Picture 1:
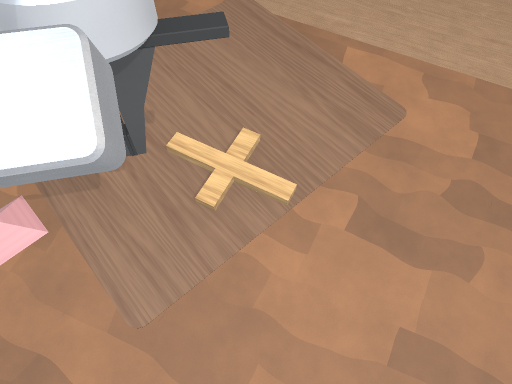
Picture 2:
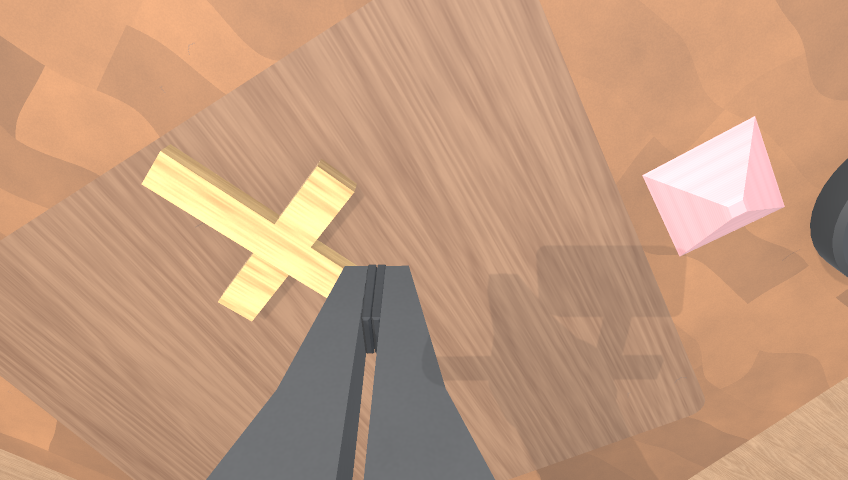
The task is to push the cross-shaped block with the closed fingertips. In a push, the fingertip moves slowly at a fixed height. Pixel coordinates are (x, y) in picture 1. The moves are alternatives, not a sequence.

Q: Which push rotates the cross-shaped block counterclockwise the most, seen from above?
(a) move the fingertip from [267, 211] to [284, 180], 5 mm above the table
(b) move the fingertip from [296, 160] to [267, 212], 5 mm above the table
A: (a)
